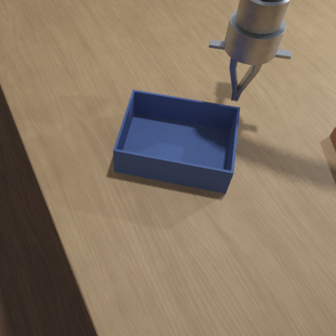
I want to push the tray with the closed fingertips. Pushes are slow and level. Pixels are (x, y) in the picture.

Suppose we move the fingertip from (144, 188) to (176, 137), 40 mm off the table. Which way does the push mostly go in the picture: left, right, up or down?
up

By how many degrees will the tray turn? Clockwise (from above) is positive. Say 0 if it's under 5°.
0
